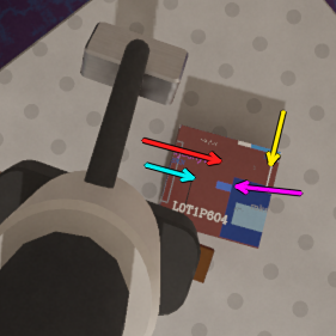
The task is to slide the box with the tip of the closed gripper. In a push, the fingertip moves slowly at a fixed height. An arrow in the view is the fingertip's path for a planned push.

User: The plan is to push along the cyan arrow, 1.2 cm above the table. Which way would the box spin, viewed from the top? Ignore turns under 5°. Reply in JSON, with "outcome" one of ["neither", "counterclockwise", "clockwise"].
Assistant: {"outcome": "neither"}
